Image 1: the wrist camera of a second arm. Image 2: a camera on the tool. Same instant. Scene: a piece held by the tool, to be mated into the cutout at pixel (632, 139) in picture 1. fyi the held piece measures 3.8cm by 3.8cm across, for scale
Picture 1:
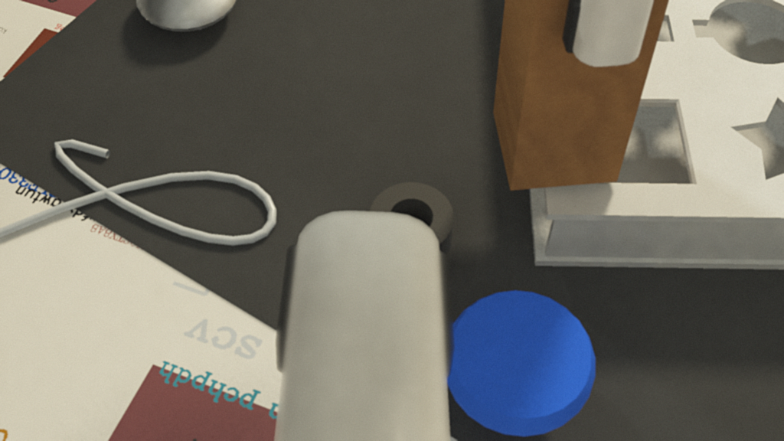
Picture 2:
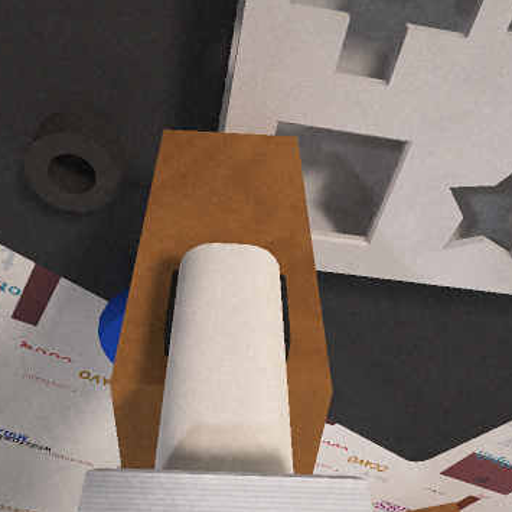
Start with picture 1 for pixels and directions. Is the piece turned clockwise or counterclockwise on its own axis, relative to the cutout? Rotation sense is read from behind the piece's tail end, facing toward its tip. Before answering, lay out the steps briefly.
Across its tip, its midline runs from (501, 150) to (604, 141)
Matched to the cutout, that would run from (500, 145) to (605, 146)
So it's rolled about 6° counterclockwise
=> Counterclockwise
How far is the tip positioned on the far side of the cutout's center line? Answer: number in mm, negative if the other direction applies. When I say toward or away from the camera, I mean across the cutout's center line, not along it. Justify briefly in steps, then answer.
Picture 1: tip at (553, 145), cutout at (632, 139)
Picture 2: tip at (228, 190), cutout at (326, 188)
Let g be the gap along the axis, d the offset away from picture 1's camera, and s the offset to the right in picture 1
s ≈ -26.9 mm
In picture 1 it looks -10.5 mm out along the axis: 0.66 g + 0.75 d + 0.04 s = -10.5
In picture 2 it looks -5.1 mm out along the axis: 0.59 g - 0.61 d + 0.53 s = -5.1
Solving: g = 1.3 mm, d = -13.7 mm
=> -13.7
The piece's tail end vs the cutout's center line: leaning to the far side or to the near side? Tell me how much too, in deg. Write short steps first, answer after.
Tip at (553, 145)
30 mm back along its center line: (564, 86)
If it were straight, that would be at (565, 90)
The difference has a component of 3.4 px to the far side
At about 2.2 px/mm, that's 3.4 / 2.2 = 1.5 mm
Its tail end leans asin(1.5 / 30) = 3° that way, so its tip points to the near side
=> Far side, 3 deg
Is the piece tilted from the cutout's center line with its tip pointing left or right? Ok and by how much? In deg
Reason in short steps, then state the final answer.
Tip at (553, 145)
30 mm back along its center line: (564, 86)
If it were straight, that would be at (565, 90)
The difference has a component of 2.7 px left
At about 2.99 px/mm, that's 2.7 / 2.99 = 0.9 mm
Its tail end leans asin(0.9 / 30) = 2° that way, so its tip points right
=> Right, 2 deg
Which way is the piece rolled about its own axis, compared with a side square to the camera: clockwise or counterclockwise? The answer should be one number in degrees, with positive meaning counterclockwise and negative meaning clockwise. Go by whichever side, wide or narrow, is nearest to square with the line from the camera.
19
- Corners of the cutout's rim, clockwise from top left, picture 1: (575, 99), (676, 101), (693, 182), (585, 181)
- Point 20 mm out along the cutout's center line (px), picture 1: (645, 103)
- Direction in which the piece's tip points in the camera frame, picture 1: [0.02, 0.60, 0.80]
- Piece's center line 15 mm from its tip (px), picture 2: (227, 218)
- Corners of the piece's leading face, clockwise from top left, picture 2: (163, 129), (297, 136), (283, 242), (167, 237)
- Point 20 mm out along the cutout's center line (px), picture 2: (333, 230)
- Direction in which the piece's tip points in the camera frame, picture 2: [0.00, -0.66, 0.75]
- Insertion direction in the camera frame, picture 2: [0.00, -0.71, 0.71]
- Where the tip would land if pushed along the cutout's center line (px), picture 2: (228, 187)
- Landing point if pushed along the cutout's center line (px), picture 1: (552, 148)
